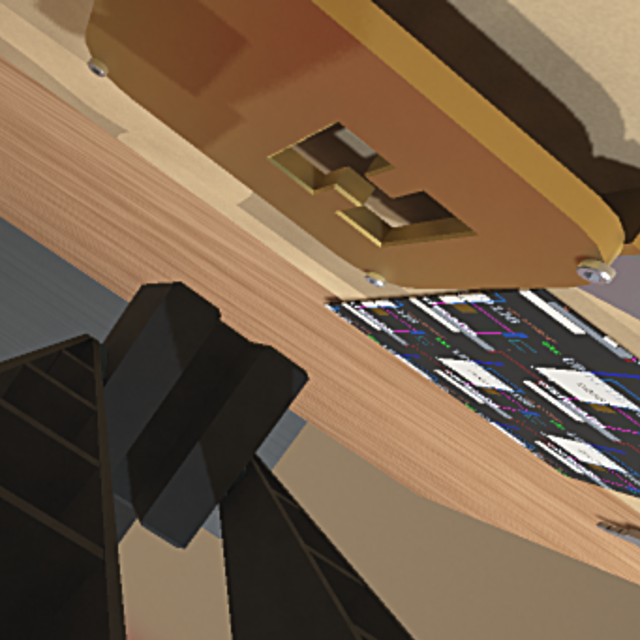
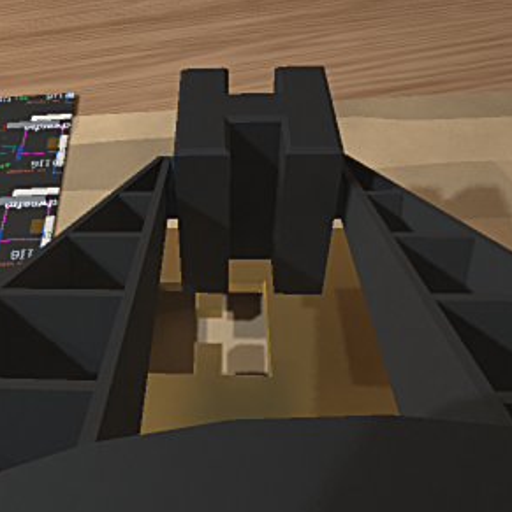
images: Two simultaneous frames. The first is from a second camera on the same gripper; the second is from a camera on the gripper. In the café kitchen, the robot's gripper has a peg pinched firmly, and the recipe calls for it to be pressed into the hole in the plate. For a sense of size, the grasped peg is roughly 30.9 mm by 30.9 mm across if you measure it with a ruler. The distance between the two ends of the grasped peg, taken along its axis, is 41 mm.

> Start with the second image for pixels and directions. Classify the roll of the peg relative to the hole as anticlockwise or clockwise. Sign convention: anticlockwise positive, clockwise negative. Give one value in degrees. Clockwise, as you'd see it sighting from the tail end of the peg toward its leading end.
0
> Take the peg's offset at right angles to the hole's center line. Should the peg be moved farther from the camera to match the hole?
Yes
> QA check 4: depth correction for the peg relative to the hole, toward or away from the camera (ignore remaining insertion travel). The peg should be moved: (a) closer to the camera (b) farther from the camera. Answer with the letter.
b
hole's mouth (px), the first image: [361, 193]
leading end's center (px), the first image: [220, 323]
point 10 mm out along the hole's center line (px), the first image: [331, 235]
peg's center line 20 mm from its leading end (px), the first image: [163, 406]
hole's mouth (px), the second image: [208, 324]
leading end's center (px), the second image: [248, 247]
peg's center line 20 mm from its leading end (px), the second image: [251, 184]
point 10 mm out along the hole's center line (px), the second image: [208, 302]
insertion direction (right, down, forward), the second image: [0.07, 0.74, 0.67]
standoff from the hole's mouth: 37.8 mm
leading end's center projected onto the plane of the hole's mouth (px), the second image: [244, 341]
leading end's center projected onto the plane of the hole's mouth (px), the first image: [336, 157]
